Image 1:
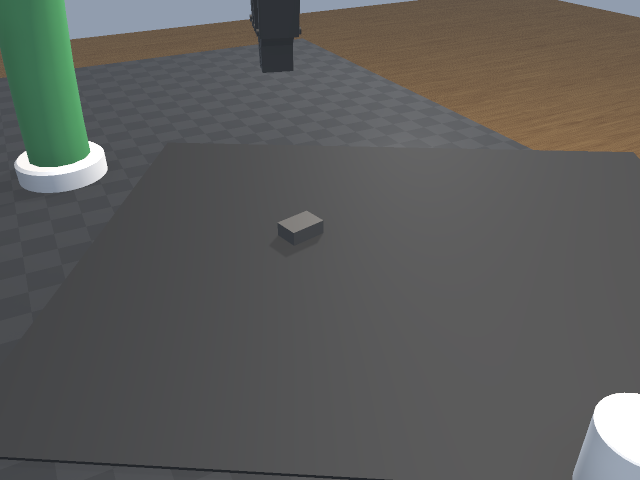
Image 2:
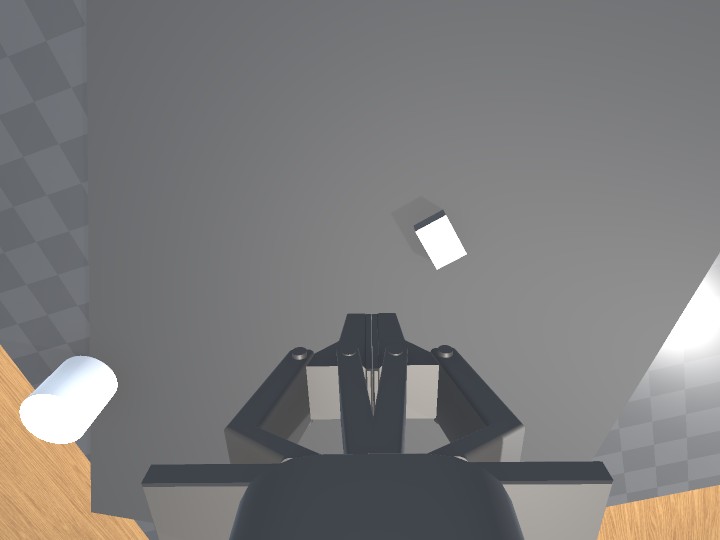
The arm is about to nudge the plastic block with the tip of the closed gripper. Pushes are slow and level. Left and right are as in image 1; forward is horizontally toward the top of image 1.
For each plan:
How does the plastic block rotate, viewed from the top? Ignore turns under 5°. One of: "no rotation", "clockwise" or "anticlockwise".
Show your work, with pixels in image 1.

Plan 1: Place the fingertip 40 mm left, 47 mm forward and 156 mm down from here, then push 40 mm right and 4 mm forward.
Center of mass: (300, 227)
Path: (242, 232) to (288, 229)
The line of the push goes through the center of mass.
That leaves almost no lever to turn it.
Answer: no rotation
